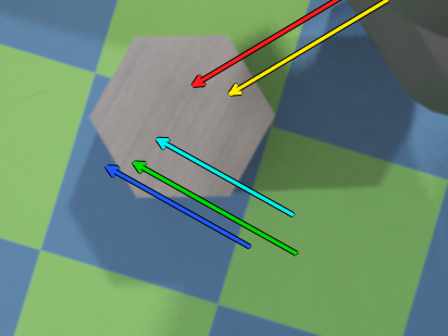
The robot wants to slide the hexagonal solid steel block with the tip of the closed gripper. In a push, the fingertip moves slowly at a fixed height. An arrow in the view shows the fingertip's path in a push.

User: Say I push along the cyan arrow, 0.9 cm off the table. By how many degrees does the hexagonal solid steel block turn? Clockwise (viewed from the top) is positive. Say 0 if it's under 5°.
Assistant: 39
